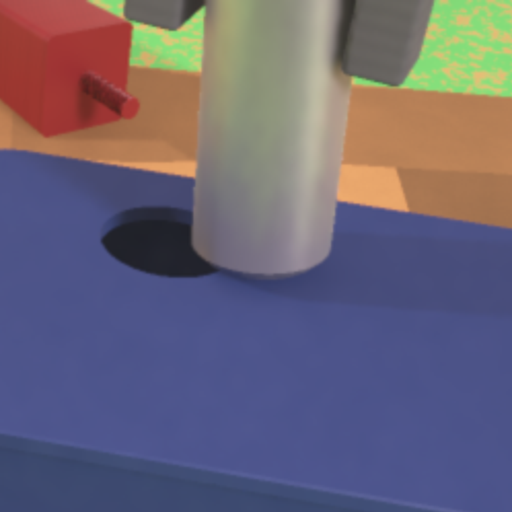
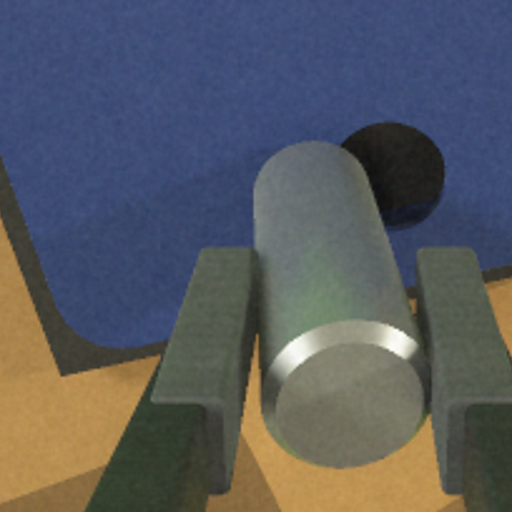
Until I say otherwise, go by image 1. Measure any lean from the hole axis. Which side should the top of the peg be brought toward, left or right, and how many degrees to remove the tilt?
Right, 6°

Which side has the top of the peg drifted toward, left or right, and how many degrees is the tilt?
Left, 6°

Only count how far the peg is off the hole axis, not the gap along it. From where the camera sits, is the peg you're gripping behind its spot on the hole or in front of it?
In front

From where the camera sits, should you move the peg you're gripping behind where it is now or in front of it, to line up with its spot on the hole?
Behind

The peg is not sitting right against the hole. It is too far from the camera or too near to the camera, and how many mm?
Too near to the camera, by 1.7 mm.

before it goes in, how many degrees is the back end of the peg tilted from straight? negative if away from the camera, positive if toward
-4°

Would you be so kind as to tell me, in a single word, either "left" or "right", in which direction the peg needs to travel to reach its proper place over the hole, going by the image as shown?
left
